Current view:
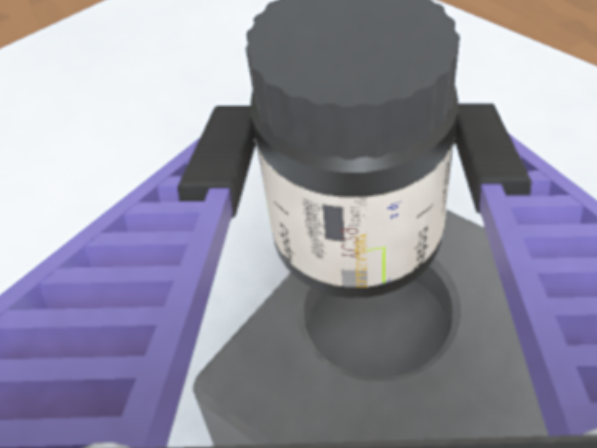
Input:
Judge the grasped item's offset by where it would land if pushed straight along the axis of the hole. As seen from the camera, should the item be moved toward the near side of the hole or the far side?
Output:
far
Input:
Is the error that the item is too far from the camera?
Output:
No
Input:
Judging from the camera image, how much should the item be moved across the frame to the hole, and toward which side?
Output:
5.3 mm toward the right
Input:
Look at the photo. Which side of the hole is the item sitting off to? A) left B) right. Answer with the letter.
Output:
A
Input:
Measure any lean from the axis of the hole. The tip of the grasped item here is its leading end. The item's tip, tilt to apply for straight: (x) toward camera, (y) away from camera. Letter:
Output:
x
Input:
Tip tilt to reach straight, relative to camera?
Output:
2° toward the camera.
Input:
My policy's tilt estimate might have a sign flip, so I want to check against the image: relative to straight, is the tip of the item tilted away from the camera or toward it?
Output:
The tip is tilted away from the camera.
